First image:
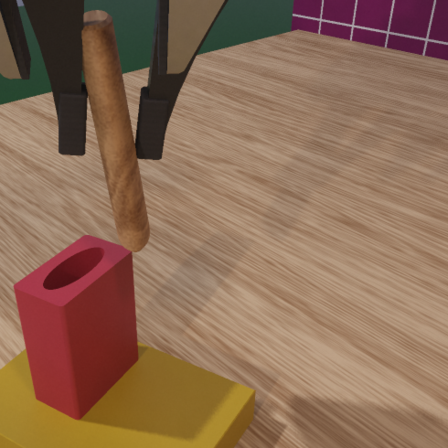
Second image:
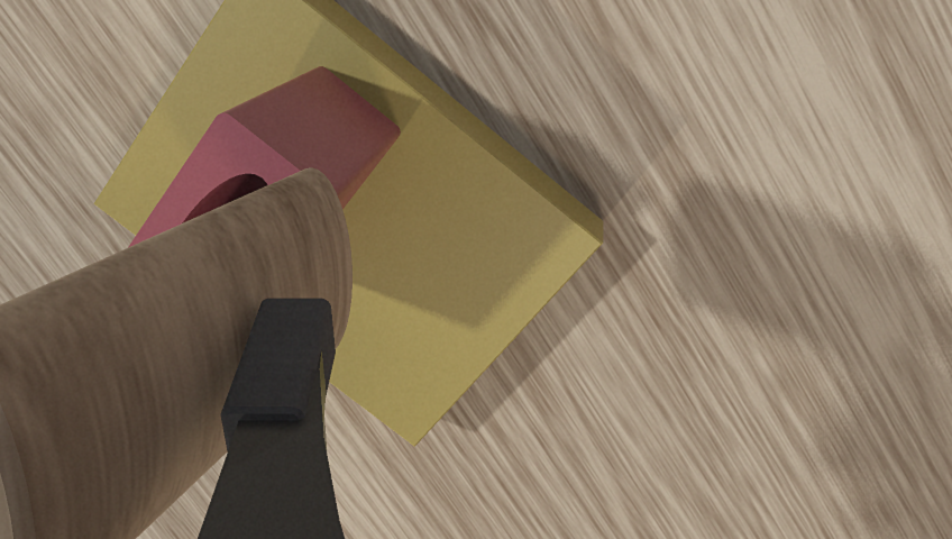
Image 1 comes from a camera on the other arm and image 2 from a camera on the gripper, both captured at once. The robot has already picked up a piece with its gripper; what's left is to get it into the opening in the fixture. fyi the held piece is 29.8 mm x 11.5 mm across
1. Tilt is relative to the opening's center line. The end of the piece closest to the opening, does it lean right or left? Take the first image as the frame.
It leans right.
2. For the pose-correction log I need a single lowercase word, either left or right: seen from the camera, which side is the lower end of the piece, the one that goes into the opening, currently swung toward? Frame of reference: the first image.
right
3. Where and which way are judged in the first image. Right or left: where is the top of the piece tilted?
left
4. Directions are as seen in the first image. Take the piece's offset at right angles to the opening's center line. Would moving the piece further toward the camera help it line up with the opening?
Yes
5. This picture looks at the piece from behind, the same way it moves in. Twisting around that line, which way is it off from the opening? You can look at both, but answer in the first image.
Counterclockwise.
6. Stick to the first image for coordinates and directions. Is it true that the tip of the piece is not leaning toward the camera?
No
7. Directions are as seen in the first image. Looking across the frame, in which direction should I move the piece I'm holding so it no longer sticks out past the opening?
To the left.
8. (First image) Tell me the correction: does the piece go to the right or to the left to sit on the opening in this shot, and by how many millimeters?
To the left, 21.9 millimeters
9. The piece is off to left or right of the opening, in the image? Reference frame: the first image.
Right
